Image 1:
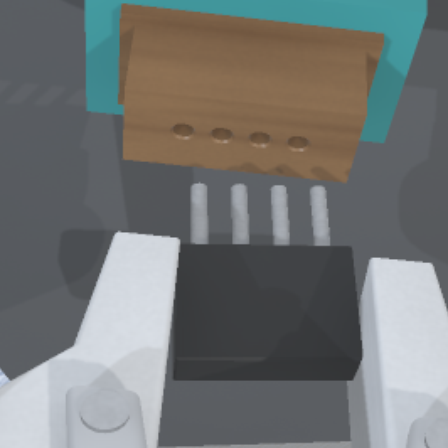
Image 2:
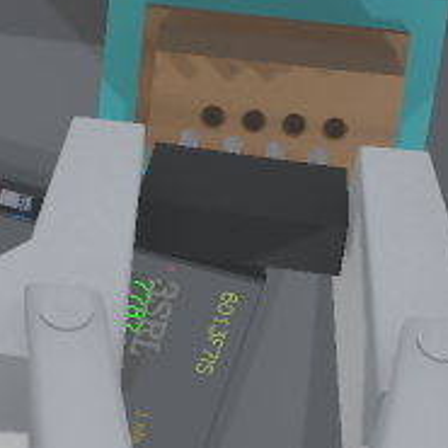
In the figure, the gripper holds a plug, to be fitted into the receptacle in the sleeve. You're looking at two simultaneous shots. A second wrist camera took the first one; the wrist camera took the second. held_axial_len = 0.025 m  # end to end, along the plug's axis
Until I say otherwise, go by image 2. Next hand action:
Swing the plug's rear end 5 degrees right, pivoting on its leading end. Move the plug 2.8 mm right and 0.6 mm away from the camera. Then slide it straight in.
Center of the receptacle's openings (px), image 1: (240, 137)
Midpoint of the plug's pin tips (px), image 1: (258, 188)
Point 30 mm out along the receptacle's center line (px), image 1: (223, 348)
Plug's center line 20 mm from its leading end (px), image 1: (265, 333)
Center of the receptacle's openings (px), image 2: (274, 123)
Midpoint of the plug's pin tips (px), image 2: (253, 146)
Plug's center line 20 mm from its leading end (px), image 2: (242, 218)
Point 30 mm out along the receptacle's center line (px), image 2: (288, 234)
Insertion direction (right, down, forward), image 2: [-0.05, -0.25, 0.97]
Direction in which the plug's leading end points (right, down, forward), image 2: [0.05, -0.23, 0.97]
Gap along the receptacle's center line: 7.7 mm
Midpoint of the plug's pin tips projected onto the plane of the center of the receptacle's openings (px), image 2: (251, 121)
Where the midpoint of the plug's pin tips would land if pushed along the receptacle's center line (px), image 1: (262, 139)
